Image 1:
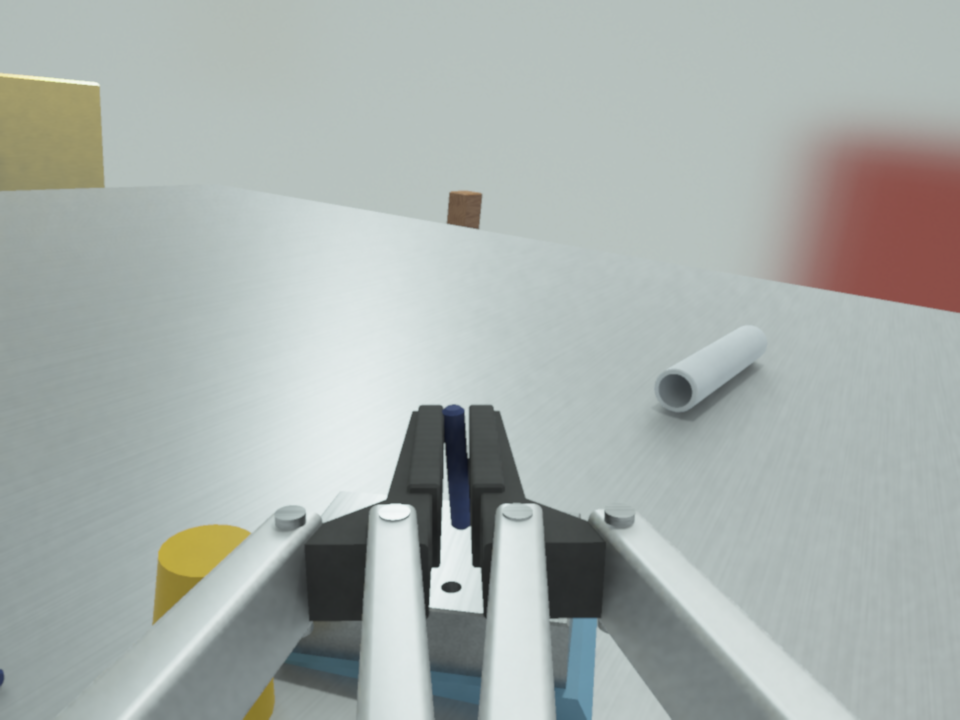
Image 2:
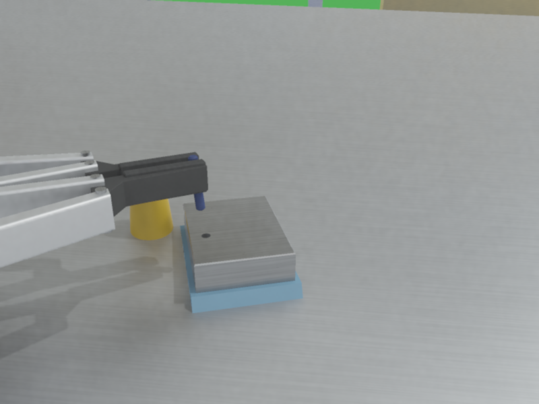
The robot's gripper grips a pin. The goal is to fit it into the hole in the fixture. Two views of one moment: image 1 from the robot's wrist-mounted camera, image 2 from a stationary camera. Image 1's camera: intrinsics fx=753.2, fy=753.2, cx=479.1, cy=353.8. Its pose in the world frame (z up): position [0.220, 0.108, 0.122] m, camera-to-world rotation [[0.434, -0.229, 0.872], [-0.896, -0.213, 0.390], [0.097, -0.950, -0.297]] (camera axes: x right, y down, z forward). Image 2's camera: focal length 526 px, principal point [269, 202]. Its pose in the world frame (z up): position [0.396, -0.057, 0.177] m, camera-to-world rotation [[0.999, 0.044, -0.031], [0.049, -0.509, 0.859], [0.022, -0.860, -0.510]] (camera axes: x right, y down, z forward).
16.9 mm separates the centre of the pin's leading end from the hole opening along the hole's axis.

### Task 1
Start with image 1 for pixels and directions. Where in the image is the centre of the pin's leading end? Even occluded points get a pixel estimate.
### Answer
[461, 526]

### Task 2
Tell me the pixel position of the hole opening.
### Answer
[451, 587]

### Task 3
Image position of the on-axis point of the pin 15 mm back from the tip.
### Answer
[457, 465]

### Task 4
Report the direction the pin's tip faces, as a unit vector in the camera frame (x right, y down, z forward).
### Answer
[0.05, 0.94, 0.35]

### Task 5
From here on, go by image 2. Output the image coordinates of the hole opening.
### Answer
[205, 235]

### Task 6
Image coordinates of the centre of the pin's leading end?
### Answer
[200, 209]

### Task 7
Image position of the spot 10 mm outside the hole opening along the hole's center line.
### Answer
[204, 218]

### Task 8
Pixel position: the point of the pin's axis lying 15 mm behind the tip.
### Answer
[196, 182]

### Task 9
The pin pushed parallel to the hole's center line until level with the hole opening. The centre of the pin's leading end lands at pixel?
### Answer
[202, 238]

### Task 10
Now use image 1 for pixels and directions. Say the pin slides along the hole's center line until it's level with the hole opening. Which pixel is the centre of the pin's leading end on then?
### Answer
[461, 593]

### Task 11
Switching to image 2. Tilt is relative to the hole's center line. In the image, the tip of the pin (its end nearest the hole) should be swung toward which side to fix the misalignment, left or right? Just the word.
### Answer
left

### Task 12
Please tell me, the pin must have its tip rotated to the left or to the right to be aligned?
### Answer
To the left.

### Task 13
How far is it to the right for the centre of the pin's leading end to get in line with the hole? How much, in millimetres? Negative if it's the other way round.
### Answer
2

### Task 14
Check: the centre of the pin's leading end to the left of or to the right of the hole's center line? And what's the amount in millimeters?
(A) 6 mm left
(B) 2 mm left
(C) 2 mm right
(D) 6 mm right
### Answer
B

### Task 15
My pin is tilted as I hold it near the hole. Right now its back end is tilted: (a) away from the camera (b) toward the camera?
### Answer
a

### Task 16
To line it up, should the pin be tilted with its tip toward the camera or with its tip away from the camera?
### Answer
Tilt it 2.4° with its tip away from the camera.

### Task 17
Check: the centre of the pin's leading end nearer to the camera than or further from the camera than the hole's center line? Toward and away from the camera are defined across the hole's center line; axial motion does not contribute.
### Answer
Nearer

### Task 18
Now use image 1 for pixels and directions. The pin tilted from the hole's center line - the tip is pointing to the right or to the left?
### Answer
Right

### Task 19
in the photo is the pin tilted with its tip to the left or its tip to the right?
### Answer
right
